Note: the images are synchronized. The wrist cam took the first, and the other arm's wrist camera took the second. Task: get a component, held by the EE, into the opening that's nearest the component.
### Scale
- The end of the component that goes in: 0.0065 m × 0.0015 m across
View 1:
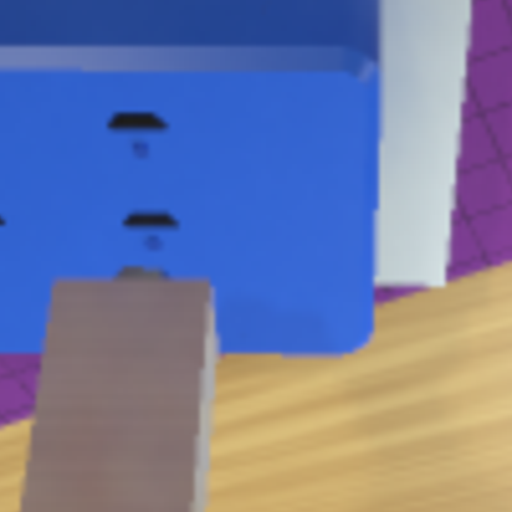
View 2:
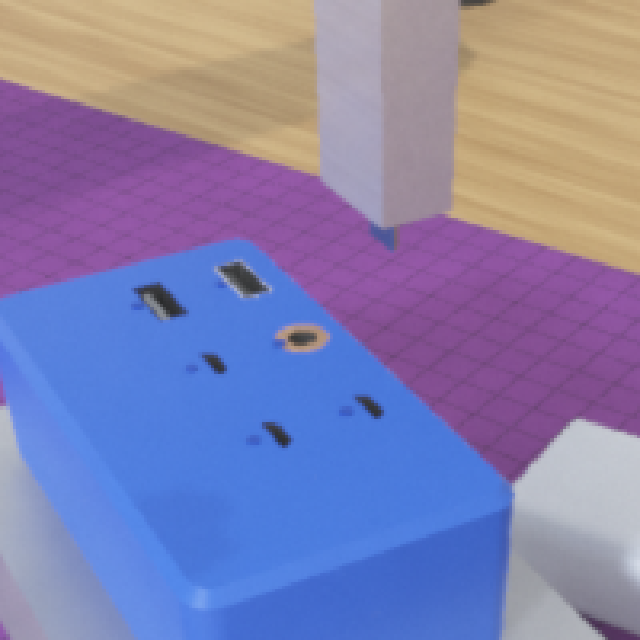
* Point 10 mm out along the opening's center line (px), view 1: [130, 180]
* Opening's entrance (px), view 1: [137, 121]
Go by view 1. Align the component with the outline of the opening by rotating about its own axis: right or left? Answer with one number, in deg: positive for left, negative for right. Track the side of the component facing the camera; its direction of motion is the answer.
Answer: -0.2
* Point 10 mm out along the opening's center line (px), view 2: [369, 343]
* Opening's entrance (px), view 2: [370, 405]
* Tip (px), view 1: [142, 272]
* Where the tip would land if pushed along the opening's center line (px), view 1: [159, 113]
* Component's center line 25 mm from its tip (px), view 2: [384, 35]
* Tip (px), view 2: [385, 241]
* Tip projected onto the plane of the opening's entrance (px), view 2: [386, 412]
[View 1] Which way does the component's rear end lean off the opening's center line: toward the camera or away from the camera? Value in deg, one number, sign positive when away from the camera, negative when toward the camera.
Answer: 0.0
